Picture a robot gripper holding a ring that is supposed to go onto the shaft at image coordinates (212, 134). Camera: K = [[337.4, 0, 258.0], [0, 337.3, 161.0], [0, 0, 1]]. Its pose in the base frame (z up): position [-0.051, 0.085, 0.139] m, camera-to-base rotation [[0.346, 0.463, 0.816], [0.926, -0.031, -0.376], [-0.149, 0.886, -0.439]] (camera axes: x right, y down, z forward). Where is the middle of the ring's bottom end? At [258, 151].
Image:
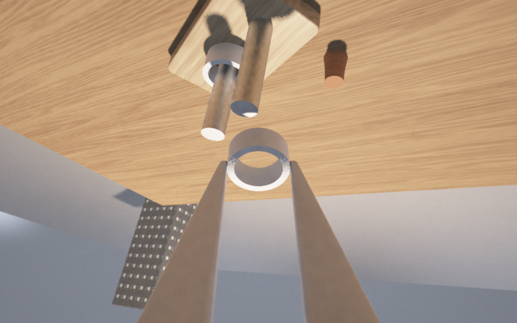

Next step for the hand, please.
Swing the ring's tail end 5° left and 22° farther from the camera, pivoting on its leading end. Shift the ring 25.5 mm left and 15.1 mm farther from the camera. Then slide it straight on.
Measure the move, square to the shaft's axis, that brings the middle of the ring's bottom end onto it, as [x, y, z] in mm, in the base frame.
[0.4, -29.6, 0.0]
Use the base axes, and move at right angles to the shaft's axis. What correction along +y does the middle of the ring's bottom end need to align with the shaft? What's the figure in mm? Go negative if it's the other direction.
-29.6
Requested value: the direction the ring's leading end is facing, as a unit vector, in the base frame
[0.29, -0.26, -0.92]
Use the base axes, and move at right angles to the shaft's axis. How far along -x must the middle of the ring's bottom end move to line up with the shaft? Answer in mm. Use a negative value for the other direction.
-0.4
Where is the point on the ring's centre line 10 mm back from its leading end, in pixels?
[258, 164]
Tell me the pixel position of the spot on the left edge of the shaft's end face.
[200, 131]
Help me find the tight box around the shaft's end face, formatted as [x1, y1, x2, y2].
[200, 127, 224, 140]
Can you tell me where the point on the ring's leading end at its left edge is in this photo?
[229, 146]
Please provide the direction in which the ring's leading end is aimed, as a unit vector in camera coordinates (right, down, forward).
[0.00, -0.68, 0.73]
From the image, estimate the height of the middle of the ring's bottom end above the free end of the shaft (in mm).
12.2 mm
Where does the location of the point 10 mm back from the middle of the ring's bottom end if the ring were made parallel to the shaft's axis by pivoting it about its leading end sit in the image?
[255, 168]
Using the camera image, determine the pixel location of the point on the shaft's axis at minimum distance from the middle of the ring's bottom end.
[208, 153]
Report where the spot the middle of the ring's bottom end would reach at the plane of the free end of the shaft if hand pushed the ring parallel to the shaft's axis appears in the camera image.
[261, 130]
